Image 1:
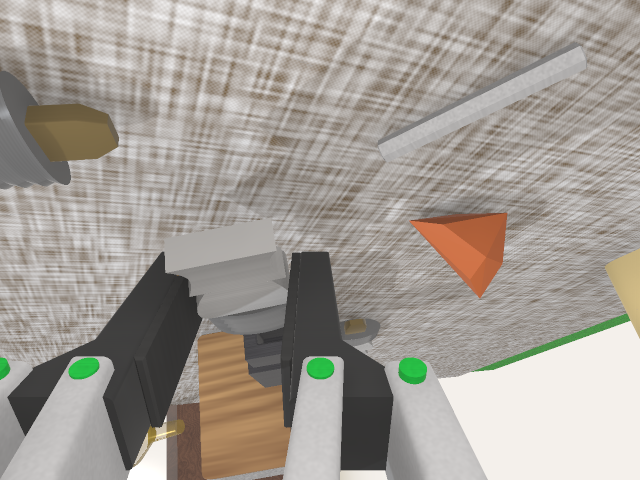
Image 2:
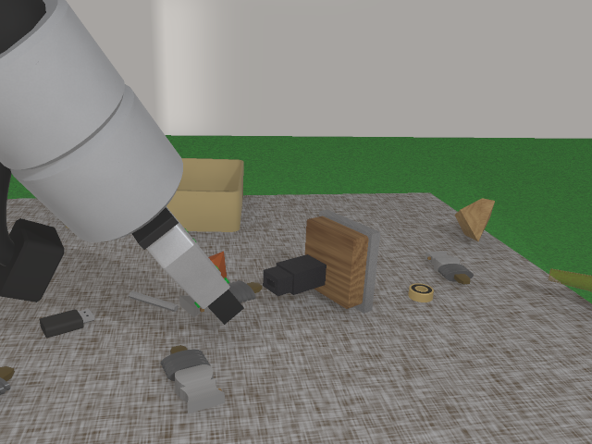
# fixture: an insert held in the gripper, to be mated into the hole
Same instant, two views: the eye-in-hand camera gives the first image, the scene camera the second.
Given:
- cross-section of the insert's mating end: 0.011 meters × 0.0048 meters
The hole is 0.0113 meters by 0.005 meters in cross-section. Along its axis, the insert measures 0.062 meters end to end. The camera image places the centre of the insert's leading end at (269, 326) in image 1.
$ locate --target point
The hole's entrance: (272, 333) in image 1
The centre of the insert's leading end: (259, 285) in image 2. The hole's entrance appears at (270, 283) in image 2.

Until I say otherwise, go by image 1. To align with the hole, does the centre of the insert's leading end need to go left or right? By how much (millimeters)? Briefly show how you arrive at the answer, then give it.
Tip at (269, 326), hole at (272, 333)
Gap along the axis ≈ 9.3 mm
Pushed straight in, it lands at (274, 333)
Its miss has a component of 1.5 px right
Scale that way ≈ 2.84 px/mm
Offset = 1.5 / 2.84 = 0.5 mm
Final answer: 0.5 mm left

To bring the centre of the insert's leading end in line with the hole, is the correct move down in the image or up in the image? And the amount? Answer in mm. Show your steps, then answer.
Tip at (269, 326), hole at (272, 333)
Gap along the axis ≈ 9.3 mm
Pushed straight in, it lands at (274, 333)
Its miss has a component of 0.4 px up in the image
Scale that way ≈ 2.84 px/mm
Offset = 0.4 / 2.84 = 0.1 mm
Final answer: 0.1 mm down

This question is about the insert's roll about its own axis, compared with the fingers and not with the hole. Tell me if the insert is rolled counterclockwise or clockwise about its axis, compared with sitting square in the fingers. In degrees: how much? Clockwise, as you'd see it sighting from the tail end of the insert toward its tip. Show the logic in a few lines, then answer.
Across its tip, its midline runs from (259, 328) to (279, 324)
Square in the fingers, that would run from (259, 326) to (279, 325)
So it's rolled about 11° counterclockwise
Final answer: 11 degrees counterclockwise

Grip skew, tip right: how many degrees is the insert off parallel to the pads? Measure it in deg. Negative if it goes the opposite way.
4
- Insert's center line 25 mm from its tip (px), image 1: (254, 302)
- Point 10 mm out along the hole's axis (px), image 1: (267, 326)
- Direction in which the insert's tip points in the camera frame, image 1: [0.06, 0.44, 0.89]
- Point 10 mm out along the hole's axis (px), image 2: (259, 286)
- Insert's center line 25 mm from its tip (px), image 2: (231, 293)
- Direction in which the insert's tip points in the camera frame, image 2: [0.80, -0.17, 0.58]
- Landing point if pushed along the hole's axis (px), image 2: (269, 282)
